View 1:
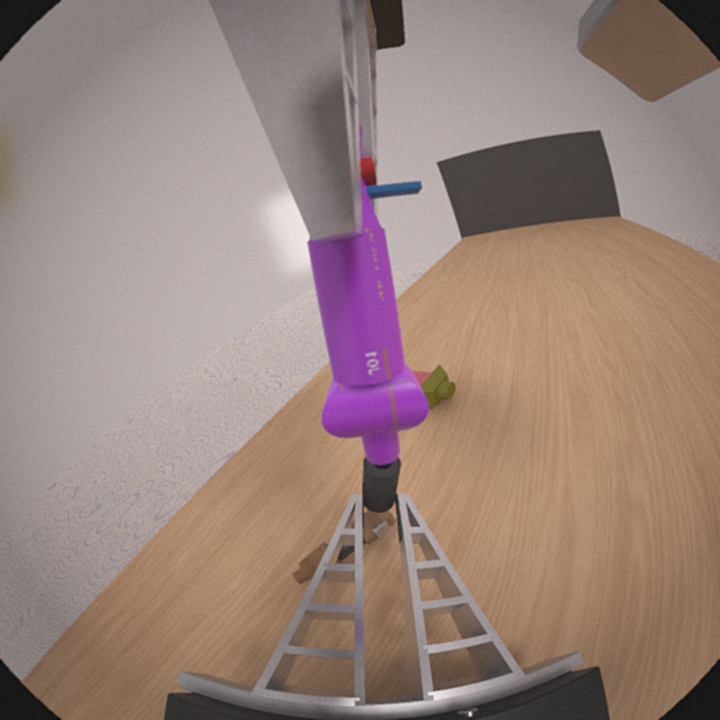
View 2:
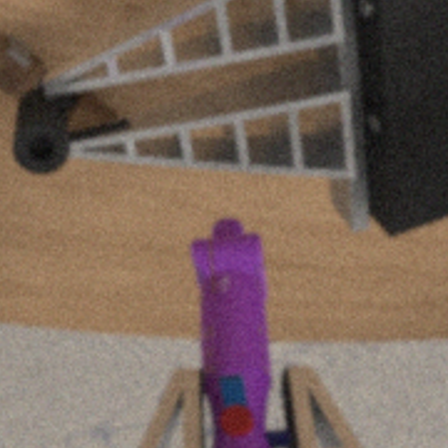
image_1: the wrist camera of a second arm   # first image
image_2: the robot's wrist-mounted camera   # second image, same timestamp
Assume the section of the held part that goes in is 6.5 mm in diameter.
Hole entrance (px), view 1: [382, 462]
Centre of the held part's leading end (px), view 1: [383, 455]
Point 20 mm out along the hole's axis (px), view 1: [386, 422]
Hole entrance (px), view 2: [40, 149]
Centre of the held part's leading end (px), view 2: [227, 227]
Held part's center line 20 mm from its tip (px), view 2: [232, 304]
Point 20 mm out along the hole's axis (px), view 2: [38, 189]
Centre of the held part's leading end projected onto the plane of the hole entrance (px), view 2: [191, 136]
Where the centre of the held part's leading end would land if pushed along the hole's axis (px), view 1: [371, 554]

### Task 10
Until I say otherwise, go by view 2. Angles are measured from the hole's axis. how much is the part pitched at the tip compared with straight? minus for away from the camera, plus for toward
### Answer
+11°

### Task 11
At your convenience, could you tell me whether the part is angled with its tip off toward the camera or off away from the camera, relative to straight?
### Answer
Toward

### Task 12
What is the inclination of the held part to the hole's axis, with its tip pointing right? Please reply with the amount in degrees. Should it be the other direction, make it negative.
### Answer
10

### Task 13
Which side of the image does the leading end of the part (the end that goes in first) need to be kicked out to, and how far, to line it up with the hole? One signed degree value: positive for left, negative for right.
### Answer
10°
